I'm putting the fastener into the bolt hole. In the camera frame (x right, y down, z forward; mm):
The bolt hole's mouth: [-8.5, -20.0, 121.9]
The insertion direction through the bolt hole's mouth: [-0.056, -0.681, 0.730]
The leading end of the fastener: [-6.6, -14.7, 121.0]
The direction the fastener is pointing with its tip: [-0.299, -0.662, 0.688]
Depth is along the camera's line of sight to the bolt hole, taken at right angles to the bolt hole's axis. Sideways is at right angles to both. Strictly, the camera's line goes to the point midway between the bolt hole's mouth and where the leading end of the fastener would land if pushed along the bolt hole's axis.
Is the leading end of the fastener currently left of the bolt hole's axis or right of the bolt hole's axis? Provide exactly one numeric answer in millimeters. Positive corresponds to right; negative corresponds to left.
1.8
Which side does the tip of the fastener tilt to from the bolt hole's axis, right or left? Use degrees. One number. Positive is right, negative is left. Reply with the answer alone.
-14.2
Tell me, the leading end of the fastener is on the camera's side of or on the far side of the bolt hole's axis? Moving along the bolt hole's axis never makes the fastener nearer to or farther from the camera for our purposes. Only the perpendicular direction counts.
Far side
